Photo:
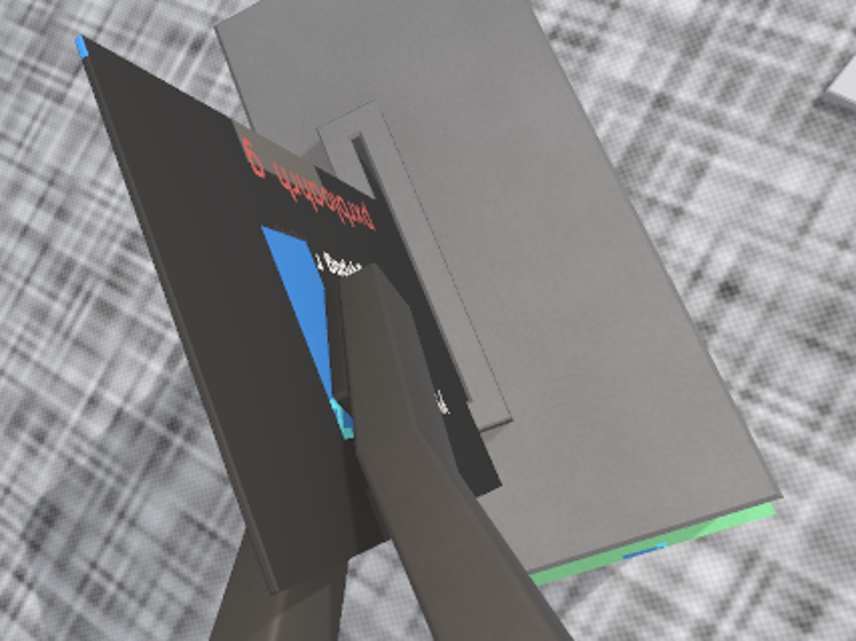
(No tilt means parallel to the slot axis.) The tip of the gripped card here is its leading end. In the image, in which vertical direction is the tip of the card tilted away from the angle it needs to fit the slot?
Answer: Up

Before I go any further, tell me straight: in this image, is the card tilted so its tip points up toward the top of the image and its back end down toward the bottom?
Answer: Yes

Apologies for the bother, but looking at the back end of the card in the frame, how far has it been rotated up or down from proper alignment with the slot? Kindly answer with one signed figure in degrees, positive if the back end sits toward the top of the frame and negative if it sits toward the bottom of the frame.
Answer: -7°

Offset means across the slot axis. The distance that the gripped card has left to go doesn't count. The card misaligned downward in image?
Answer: Yes

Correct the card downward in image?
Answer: No

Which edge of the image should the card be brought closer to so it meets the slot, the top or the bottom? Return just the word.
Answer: top

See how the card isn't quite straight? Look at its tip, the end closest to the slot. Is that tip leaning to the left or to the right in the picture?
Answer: Right

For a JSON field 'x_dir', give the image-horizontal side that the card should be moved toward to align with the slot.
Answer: left
